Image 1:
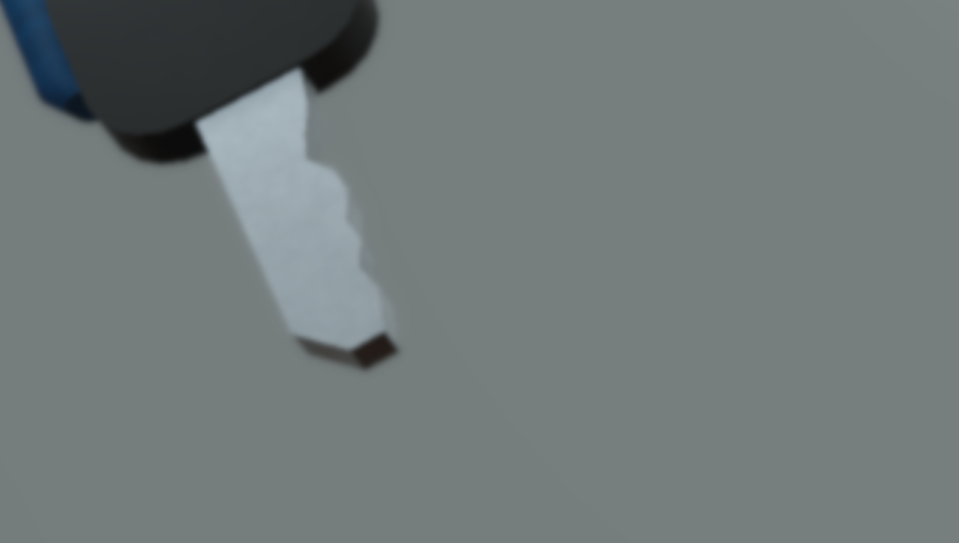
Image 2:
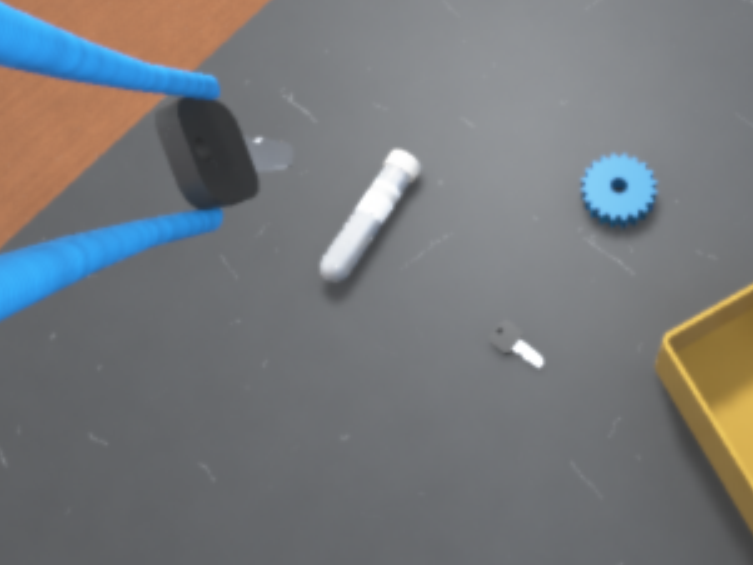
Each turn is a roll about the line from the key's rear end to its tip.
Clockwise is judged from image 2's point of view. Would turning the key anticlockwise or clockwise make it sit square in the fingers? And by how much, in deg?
Clockwise, 19 degrees
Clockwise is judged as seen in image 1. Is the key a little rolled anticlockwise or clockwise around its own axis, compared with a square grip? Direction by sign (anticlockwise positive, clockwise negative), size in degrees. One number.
-19
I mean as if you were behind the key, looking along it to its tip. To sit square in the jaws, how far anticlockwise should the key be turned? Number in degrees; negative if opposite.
-19
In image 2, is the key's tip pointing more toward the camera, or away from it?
Away
